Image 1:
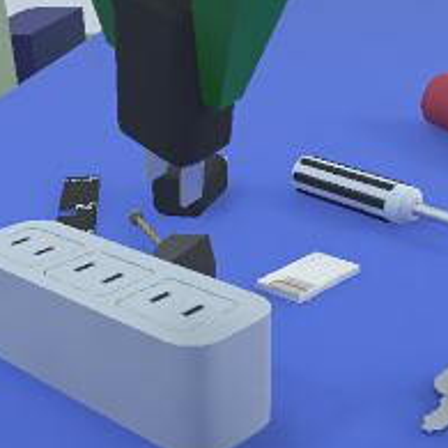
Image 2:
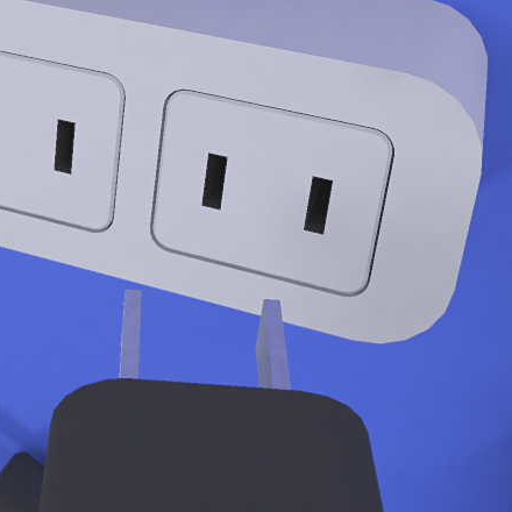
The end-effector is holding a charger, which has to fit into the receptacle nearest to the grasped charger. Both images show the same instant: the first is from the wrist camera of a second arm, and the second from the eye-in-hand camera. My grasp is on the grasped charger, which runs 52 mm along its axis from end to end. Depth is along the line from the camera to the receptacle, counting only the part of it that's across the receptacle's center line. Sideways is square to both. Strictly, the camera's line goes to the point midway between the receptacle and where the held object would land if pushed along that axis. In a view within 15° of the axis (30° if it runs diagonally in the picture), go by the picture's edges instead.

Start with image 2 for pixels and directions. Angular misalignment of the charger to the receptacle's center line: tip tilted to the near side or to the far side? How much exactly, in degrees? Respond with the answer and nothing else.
Near side, 6°
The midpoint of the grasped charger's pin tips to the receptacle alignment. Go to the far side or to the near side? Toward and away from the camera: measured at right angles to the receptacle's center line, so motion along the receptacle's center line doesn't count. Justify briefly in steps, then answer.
Image 2: tip at (199, 316), receptacle at (265, 193)
Image 1: tip at (172, 189), receptacle at (176, 303)
Let g be the gap along the axis, d the offset away from image 2's camera, and s the offset to the right in image 2
s ≈ -0.3 mm
In image 2 it looks 13.1 mm out along the axis: 0.45 g + 0.89 d = 13.1
In image 1 it looks 28.2 mm out along the axis: 0.9 g - 0.19 d - 0.39 s = 28.2
Solving: g = 31.0 mm, d = -1.0 mm
Answer: Far side
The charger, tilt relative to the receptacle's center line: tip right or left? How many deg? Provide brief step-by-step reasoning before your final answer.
Tip at (199, 316)
10 mm back along its center line: (201, 400)
If it were straight, that would be at (168, 376)
The difference has a component of 41.0 px right
At about 11.99 px/mm, that's 41.0 / 11.99 = 3.4 mm
Its tail end leans asin(3.4 / 10) = 20° that way, so its tip points left
Answer: Left, 20°
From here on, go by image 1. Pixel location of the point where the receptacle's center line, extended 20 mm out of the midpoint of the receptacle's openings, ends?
(172, 232)
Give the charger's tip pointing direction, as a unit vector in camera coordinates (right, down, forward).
[-0.04, 0.59, 0.81]
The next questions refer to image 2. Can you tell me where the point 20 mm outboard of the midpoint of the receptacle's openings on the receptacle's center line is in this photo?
(225, 271)
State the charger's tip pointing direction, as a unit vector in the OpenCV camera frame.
[0.05, -0.51, 0.86]
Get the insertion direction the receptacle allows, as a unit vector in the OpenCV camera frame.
[0.34, -0.30, 0.89]
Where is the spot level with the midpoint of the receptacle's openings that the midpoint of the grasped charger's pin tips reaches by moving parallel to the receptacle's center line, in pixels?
(267, 185)
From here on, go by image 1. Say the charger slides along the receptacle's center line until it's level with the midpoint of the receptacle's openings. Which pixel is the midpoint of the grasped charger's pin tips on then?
(179, 302)
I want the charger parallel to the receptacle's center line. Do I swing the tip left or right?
Right
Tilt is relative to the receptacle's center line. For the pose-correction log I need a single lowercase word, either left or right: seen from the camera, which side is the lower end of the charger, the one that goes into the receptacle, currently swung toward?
left
